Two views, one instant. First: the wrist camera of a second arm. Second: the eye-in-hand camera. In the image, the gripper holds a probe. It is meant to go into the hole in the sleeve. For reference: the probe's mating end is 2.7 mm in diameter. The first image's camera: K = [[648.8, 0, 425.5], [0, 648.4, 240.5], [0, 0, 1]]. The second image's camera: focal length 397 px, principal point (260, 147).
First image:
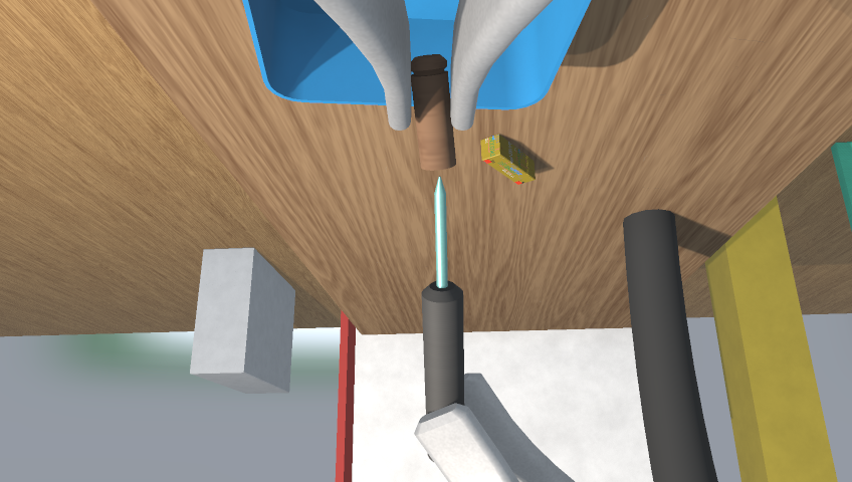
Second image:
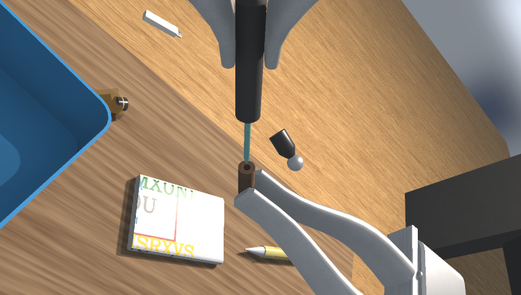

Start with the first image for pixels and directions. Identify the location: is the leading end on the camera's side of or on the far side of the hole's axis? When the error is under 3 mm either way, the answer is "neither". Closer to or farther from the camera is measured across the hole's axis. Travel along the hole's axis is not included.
neither
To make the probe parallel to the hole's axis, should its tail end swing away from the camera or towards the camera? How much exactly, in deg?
towards, 1°
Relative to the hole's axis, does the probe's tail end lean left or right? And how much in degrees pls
left, 4°
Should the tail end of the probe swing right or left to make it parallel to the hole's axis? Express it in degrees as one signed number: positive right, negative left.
+4
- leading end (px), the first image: (439, 176)
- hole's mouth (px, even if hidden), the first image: (438, 165)
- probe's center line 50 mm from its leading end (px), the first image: (444, 363)
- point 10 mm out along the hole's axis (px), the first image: (442, 207)
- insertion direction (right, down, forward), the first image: [-0.11, -0.93, -0.36]
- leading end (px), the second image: (246, 163)
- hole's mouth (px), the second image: (246, 167)
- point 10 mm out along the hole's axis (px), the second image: (246, 153)
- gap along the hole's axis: 2.6 mm
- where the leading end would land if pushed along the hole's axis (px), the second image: (246, 167)
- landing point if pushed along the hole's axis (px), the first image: (438, 165)
